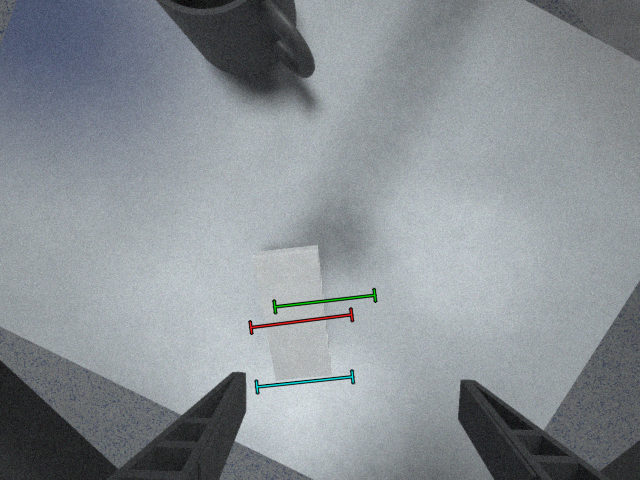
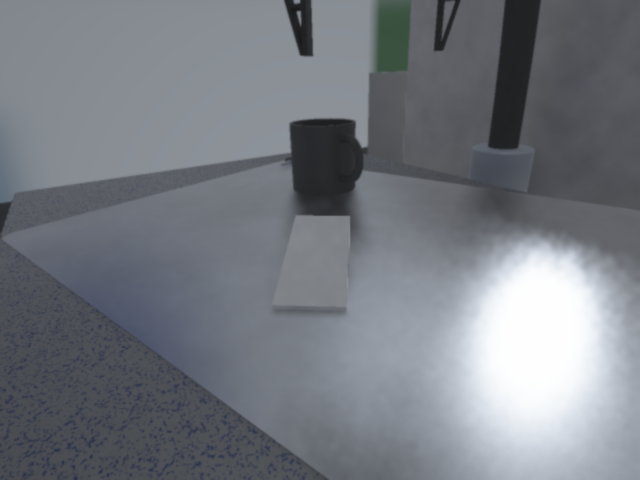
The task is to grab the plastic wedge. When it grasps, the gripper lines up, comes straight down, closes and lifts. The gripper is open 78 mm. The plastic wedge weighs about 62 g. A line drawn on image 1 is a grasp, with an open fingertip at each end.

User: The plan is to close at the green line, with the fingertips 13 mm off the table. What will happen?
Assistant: A finger hits the plastic wedge on the way in.
